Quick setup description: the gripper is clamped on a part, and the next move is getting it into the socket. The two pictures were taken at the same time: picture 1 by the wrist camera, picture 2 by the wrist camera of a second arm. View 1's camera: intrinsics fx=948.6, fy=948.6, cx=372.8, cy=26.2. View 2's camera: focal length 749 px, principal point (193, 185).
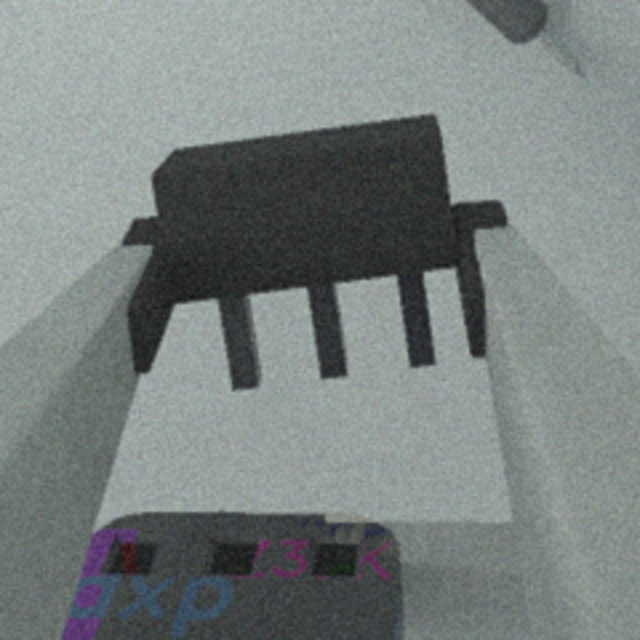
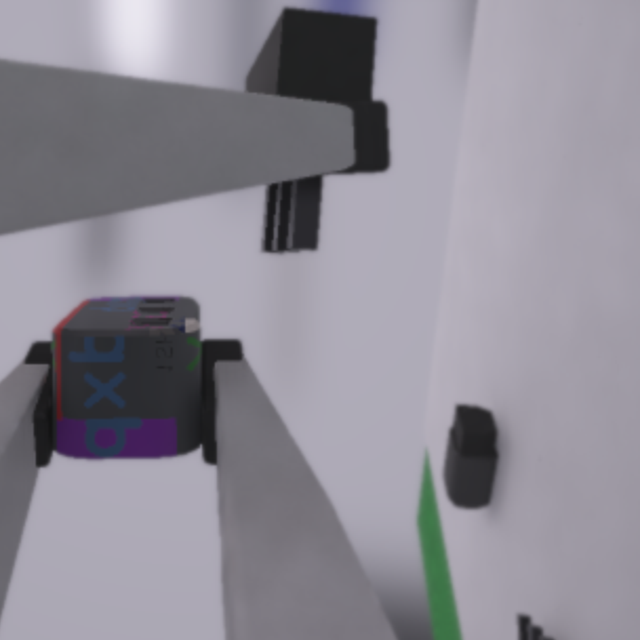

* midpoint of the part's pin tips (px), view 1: (334, 372)
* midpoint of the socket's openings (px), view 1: (233, 553)
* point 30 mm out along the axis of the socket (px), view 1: (211, 324)
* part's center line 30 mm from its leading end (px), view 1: (302, 157)
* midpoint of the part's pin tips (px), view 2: (285, 251)
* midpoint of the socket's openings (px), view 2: (155, 309)
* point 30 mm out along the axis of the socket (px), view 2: (153, 132)
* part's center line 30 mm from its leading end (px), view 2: (301, 63)
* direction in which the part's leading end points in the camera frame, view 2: [-0.10, 0.99, -0.12]
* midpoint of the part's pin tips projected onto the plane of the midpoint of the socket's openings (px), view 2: (286, 317)
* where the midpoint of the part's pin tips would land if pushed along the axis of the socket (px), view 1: (339, 438)
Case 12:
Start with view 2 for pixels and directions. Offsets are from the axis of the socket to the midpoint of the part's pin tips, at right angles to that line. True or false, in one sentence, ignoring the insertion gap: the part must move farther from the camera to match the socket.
True, it must move farther from the camera.
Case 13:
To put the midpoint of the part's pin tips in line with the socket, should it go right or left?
left
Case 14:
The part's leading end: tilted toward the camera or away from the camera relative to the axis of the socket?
toward
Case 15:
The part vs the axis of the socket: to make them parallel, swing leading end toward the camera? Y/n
no
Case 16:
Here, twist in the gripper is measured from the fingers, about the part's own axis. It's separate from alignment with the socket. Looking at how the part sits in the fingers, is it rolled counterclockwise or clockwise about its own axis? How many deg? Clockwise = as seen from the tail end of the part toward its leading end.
0°
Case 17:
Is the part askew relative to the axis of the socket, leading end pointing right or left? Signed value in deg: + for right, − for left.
-6
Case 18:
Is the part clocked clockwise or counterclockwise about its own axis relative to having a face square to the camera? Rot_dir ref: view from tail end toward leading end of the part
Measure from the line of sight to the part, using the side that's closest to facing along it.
counterclockwise
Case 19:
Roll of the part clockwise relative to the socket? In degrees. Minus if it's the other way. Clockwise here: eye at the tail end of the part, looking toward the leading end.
-4
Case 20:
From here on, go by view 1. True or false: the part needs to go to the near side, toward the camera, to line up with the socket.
True
